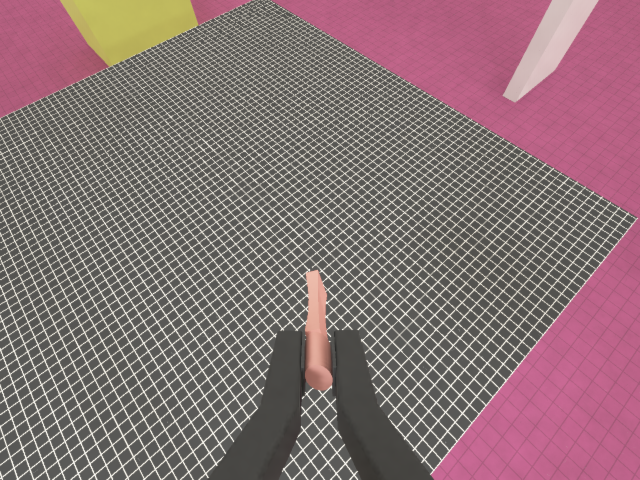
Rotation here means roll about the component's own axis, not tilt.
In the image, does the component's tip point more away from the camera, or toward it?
Away
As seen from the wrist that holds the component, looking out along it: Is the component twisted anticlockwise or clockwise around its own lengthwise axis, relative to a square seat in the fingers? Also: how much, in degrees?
Anticlockwise, 16 degrees
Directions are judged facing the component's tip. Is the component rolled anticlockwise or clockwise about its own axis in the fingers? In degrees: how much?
Clockwise, 16 degrees
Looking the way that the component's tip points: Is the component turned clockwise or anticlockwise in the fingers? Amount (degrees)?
Anticlockwise, 16 degrees
